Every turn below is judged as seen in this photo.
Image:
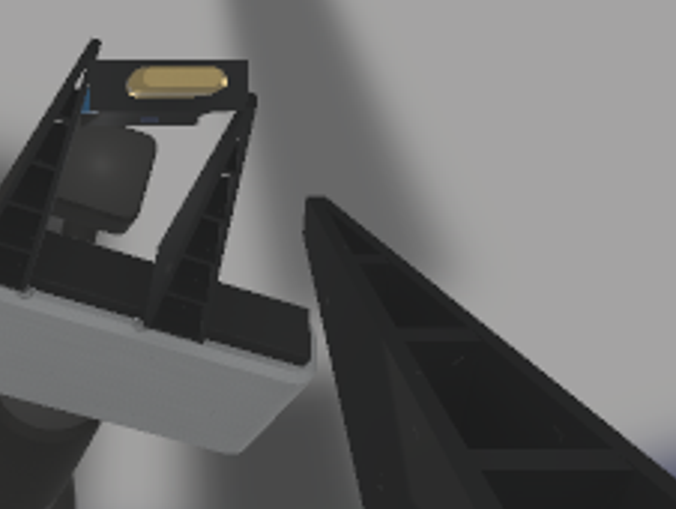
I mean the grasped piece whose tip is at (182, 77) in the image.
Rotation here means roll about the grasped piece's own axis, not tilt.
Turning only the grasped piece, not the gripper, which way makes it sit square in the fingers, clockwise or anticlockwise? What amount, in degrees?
clockwise, 19°
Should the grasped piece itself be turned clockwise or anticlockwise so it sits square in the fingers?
clockwise
